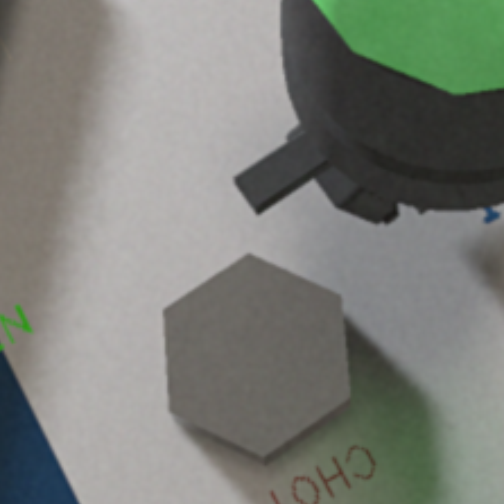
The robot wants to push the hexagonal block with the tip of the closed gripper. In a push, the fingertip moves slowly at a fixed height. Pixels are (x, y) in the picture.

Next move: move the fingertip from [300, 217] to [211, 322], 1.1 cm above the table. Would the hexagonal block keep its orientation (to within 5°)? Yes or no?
No
